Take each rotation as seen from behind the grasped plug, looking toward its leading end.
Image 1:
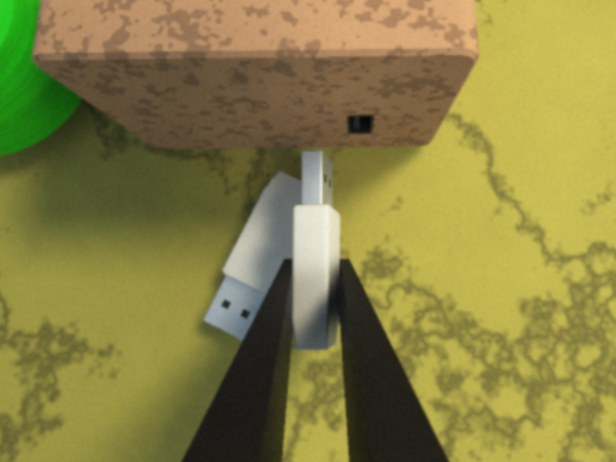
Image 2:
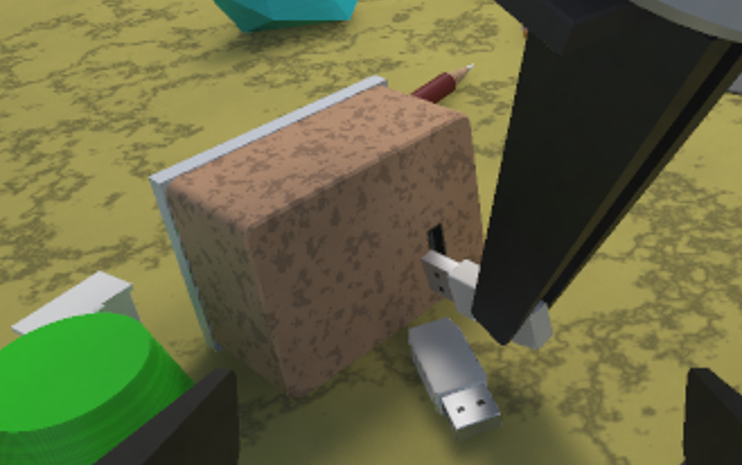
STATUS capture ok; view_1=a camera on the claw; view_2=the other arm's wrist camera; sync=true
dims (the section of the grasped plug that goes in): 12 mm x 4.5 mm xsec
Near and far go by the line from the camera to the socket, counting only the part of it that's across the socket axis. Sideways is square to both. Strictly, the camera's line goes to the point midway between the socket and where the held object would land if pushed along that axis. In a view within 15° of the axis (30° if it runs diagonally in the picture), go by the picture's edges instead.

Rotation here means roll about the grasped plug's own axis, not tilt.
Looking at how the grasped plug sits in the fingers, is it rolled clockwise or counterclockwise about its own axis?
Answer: counterclockwise

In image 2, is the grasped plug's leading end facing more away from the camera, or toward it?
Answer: away

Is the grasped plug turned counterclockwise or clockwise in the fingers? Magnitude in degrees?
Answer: 12.6 degrees counterclockwise
